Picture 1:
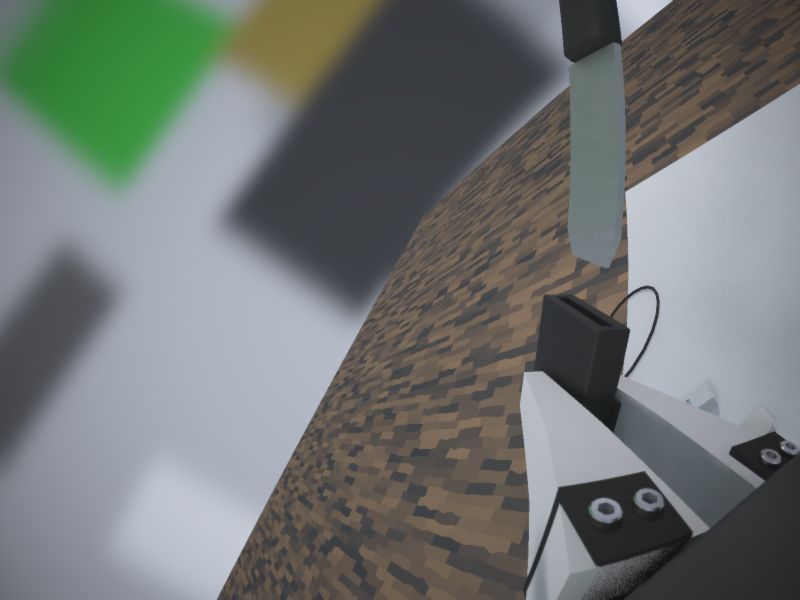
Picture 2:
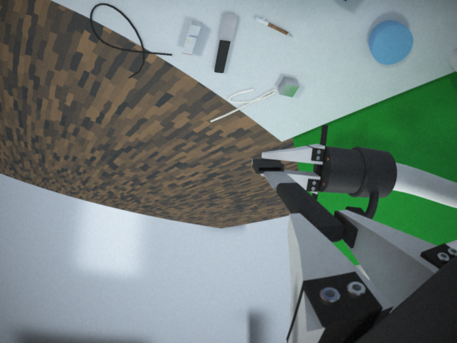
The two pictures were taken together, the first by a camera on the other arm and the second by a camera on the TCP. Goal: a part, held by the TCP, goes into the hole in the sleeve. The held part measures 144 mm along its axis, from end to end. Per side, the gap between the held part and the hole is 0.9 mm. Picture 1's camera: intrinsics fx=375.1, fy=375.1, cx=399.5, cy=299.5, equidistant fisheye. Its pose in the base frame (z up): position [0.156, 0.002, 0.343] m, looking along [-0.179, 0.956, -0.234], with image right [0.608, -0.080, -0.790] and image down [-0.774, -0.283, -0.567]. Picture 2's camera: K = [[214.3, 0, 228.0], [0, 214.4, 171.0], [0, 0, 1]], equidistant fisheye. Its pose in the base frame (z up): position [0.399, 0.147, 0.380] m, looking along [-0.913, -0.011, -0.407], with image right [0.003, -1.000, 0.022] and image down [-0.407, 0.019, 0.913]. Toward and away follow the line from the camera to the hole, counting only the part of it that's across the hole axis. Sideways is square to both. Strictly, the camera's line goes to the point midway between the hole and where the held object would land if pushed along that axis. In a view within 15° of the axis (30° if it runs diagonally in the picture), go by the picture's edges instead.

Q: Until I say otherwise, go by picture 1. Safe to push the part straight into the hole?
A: Yes. It's lined up and straight, so guide it straight in.
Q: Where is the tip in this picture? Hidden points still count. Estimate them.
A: [589, 261]
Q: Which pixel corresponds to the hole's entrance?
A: [583, 309]
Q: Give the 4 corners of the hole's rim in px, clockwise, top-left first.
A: [557, 297], [568, 296], [614, 325], [601, 325]
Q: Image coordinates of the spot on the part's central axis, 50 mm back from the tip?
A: [594, 88]
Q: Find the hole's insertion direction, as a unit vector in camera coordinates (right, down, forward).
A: [0.00, 0.96, 0.28]
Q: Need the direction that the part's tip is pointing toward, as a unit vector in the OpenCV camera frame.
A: [0.00, 0.96, 0.28]
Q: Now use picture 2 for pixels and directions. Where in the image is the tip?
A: [272, 171]
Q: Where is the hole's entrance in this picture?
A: [270, 169]
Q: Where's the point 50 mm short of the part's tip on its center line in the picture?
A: [284, 184]
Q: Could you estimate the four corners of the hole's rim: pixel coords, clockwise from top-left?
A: [259, 167], [281, 167], [281, 170], [259, 170]
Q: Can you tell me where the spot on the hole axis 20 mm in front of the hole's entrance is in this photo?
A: [273, 173]
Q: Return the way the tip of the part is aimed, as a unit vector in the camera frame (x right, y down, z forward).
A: [-0.02, -0.23, 0.97]
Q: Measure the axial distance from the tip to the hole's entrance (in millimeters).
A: 14.5 mm
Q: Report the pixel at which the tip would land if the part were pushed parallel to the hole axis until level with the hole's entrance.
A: [270, 169]
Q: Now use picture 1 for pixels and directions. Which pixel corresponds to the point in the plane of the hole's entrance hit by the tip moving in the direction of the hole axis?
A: [583, 309]
